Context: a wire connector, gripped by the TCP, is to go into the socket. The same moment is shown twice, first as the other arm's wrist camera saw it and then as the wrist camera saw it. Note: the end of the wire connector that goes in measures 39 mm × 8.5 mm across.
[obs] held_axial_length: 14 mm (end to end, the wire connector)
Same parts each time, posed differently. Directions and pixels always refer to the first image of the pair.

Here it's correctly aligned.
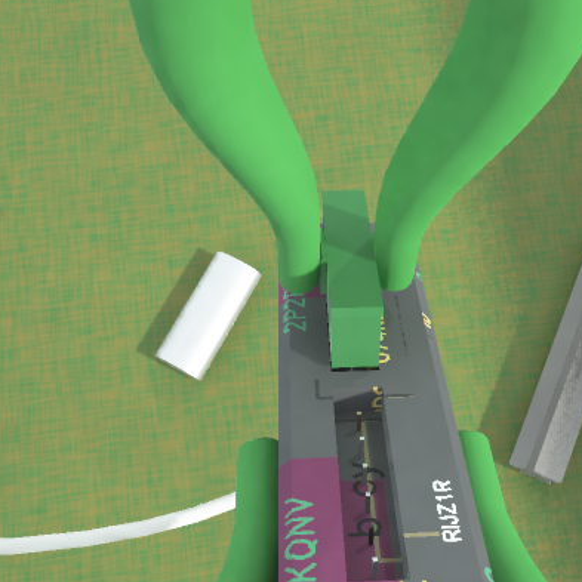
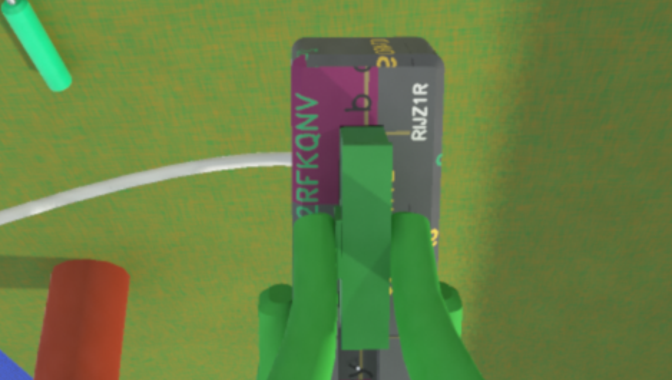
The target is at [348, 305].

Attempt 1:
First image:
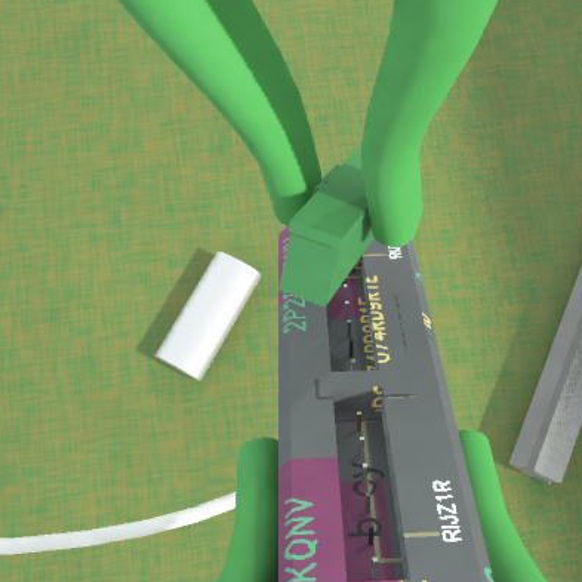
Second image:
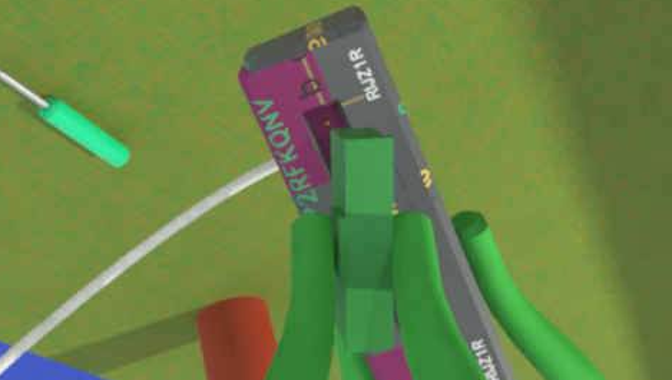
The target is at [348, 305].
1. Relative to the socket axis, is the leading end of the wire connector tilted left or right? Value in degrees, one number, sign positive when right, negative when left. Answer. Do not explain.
-11
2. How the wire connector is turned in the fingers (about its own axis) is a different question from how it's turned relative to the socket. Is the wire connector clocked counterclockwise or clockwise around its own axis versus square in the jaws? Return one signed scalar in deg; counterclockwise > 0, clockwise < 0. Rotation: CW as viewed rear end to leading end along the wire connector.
0
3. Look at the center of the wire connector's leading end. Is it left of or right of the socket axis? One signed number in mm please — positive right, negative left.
-1.9
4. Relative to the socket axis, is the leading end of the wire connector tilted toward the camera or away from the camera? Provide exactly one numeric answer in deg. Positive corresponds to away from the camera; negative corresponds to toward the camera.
-3

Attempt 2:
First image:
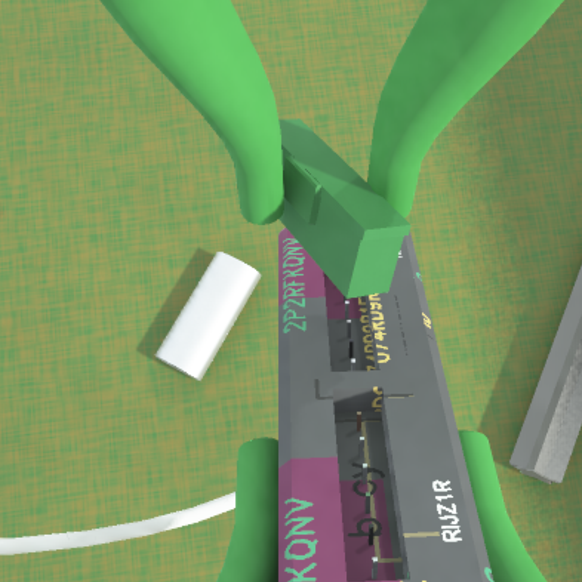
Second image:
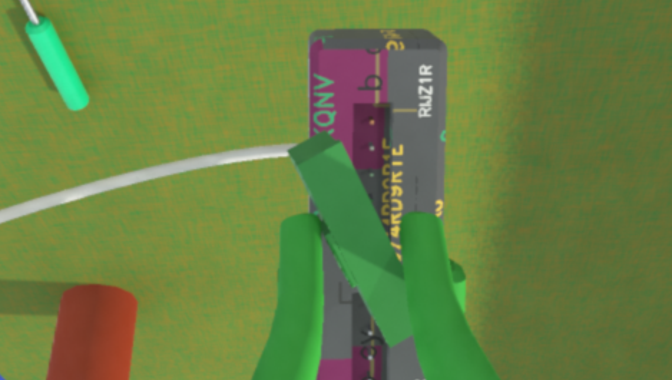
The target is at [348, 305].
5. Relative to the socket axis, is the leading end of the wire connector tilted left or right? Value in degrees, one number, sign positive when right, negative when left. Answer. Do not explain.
-11
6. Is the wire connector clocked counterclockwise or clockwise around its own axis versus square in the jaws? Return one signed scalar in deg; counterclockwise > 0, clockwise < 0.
26
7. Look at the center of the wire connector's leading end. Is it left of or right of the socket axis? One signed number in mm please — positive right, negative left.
-6.4
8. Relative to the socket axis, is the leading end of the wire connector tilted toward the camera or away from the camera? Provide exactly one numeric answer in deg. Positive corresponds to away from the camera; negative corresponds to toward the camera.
-2

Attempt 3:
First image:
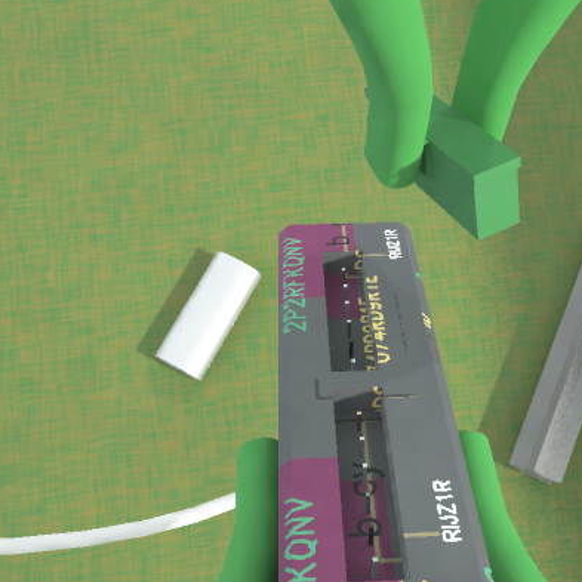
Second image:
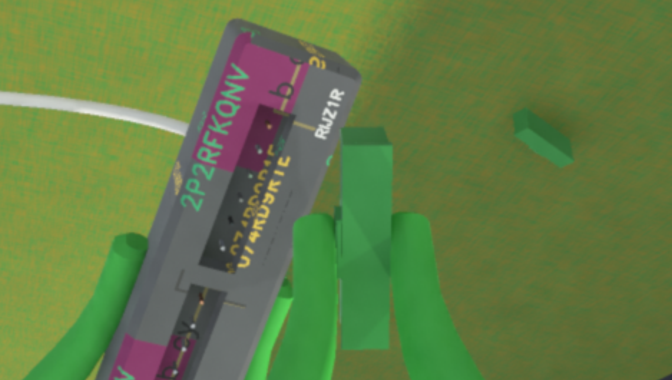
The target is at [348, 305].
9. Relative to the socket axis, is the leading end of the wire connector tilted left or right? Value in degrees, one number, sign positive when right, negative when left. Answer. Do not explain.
10
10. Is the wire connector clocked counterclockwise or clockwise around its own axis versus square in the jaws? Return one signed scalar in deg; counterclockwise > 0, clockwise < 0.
0
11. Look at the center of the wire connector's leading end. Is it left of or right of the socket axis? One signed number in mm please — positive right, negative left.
17.1
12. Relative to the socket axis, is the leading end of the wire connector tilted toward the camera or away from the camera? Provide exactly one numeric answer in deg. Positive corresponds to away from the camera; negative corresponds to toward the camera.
5

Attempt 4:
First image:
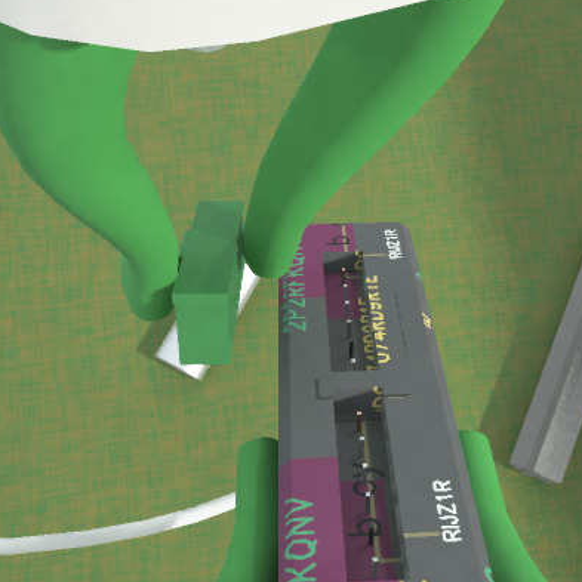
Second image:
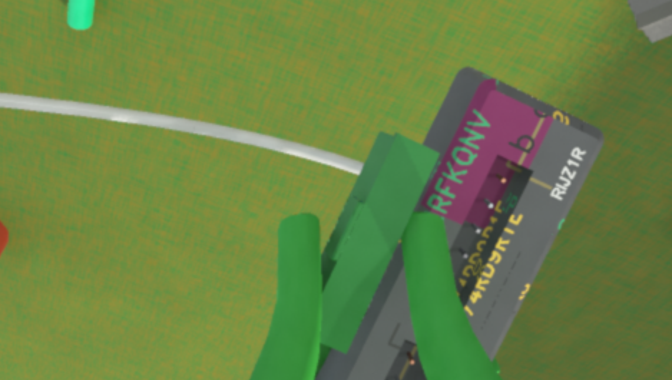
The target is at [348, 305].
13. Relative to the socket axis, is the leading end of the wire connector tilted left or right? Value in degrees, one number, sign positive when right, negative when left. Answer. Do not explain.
-1
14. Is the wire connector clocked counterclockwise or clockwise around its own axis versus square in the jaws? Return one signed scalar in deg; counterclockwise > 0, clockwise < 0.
-26
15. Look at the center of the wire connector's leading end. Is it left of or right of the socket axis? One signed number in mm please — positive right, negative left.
-25.7
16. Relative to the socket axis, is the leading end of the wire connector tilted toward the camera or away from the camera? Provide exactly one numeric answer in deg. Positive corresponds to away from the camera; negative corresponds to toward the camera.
-8

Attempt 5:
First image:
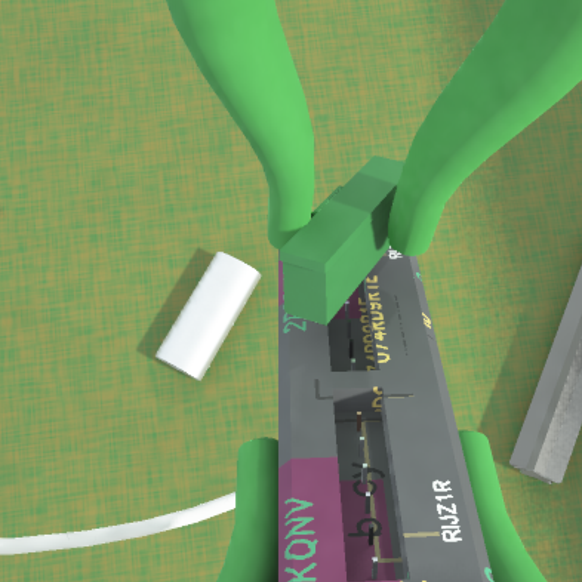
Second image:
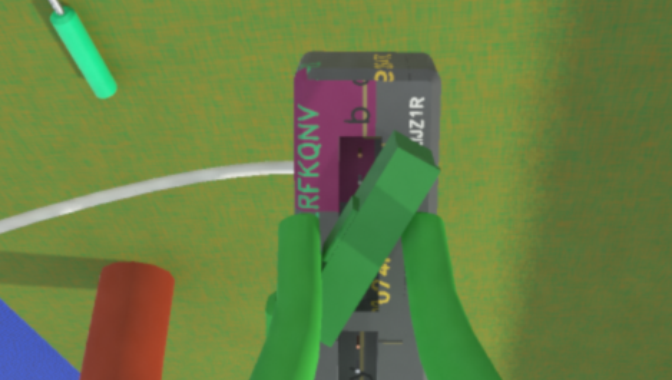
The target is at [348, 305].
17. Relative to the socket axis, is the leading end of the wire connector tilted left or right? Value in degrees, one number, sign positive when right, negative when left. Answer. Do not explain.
0
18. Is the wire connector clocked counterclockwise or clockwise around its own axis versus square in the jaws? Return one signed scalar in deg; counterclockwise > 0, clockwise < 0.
-29
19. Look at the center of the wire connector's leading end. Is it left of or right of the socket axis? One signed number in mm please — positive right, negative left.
0.5
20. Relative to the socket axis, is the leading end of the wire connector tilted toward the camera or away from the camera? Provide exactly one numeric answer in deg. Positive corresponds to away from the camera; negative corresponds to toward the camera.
0
